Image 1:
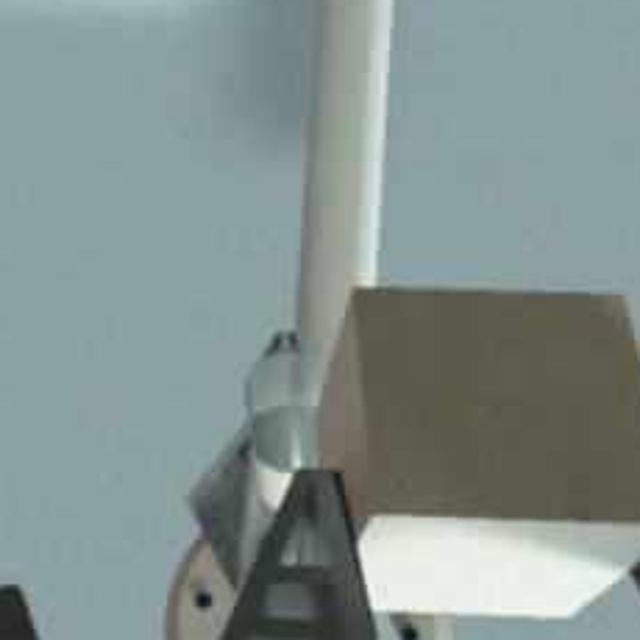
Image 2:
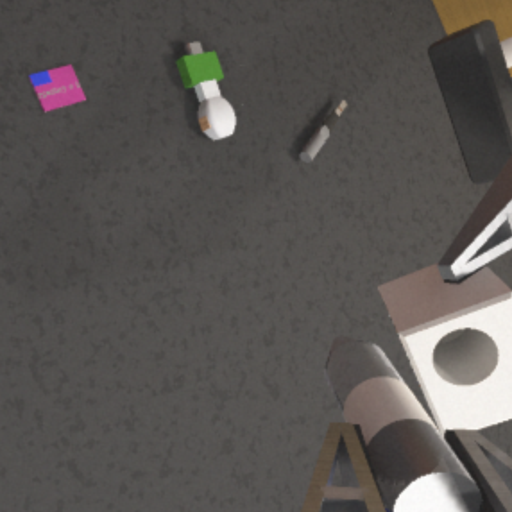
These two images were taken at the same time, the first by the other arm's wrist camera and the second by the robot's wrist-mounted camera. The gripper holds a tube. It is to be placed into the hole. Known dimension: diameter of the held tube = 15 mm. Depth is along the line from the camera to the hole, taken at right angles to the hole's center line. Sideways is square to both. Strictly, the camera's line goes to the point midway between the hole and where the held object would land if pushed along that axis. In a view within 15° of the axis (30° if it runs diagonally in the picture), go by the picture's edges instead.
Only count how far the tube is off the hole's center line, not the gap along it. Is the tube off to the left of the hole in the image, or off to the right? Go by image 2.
It's off to the left.
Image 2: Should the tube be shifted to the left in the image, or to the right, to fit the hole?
It should be shifted to the right.
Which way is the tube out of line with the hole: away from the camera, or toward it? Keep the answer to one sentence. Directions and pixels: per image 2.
It is out of line toward the camera.
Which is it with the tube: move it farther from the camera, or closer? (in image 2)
Move it farther from the camera, 16 mm.
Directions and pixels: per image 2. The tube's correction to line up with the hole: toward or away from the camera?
Away
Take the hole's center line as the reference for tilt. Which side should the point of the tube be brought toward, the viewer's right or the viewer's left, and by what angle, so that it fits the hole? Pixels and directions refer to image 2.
The viewer's right, 8°
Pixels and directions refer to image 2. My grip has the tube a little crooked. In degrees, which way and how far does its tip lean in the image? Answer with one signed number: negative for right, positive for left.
8°
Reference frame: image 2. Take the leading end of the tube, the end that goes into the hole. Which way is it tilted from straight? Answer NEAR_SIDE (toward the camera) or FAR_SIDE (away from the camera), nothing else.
NEAR_SIDE
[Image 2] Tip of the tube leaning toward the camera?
Yes
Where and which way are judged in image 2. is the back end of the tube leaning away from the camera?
yes
